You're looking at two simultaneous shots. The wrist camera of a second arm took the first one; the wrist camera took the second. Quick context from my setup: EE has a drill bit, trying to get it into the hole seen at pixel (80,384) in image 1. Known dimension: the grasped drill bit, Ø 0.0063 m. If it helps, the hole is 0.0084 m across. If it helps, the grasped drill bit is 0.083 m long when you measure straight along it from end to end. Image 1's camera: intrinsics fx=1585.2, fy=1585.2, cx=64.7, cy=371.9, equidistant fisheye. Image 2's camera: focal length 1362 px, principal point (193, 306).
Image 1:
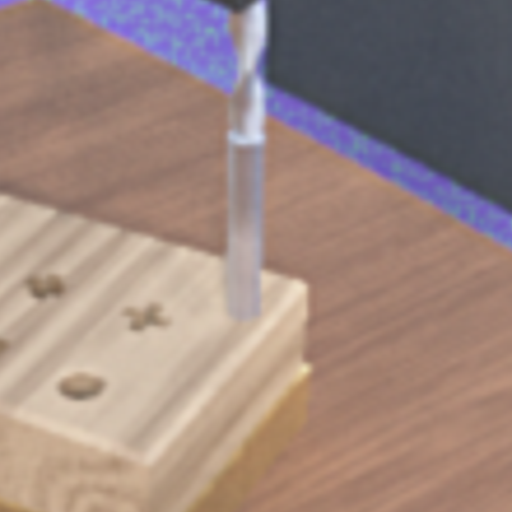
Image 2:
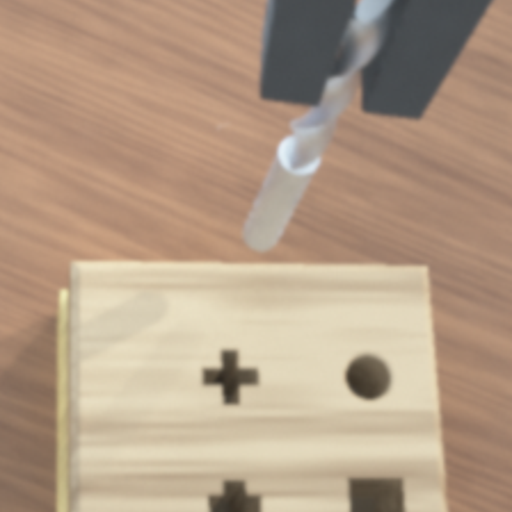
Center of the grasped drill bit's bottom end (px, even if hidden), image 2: (260, 235)
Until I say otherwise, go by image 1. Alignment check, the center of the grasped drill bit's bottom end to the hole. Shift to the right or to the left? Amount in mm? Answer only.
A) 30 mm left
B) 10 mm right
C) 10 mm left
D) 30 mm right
A
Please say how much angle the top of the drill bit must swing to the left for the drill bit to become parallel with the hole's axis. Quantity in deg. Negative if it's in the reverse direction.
-1
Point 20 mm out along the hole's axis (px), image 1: (77, 292)
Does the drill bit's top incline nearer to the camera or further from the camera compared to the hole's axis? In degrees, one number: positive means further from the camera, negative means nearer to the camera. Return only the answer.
1
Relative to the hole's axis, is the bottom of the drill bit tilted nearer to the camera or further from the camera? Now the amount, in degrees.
1° nearer
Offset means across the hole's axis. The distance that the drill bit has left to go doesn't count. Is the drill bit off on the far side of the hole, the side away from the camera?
Yes
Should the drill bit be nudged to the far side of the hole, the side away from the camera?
No
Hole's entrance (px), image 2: (368, 377)
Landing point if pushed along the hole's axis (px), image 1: (241, 362)
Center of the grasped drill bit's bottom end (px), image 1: (243, 314)
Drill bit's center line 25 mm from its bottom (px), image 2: (285, 182)
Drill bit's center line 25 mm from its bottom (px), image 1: (245, 194)
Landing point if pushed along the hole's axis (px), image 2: (250, 256)
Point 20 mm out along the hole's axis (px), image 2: (397, 346)
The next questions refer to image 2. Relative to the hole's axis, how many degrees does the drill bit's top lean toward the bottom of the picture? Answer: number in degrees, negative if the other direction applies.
1
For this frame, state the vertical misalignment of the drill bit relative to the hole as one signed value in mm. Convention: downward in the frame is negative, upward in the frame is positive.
+22 mm
